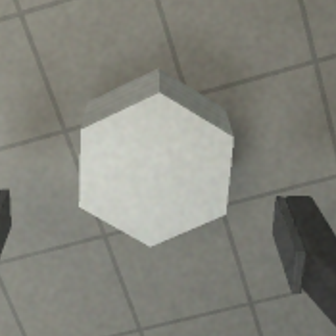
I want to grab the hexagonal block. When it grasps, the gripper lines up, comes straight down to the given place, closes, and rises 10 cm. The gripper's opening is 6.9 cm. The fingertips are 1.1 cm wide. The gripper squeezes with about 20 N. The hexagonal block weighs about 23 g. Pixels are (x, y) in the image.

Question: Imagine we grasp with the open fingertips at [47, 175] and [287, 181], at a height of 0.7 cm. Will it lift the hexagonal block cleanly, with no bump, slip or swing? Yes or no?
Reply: Yes
